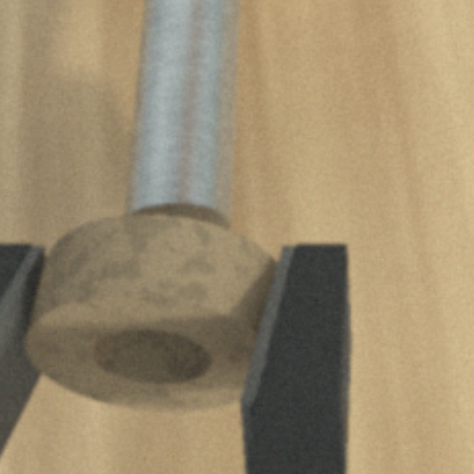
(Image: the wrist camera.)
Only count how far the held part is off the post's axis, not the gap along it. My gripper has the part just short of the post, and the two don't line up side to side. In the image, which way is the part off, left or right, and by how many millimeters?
Left, 0.7 mm
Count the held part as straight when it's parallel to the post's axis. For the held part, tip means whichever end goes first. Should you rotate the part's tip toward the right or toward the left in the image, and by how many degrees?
Toward the left, 6°
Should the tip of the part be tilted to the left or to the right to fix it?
The tip should be tilted to the left.
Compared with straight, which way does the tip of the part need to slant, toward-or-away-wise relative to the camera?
Toward the camera
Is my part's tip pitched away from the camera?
Yes.
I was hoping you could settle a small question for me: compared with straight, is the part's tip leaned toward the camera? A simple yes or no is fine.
No
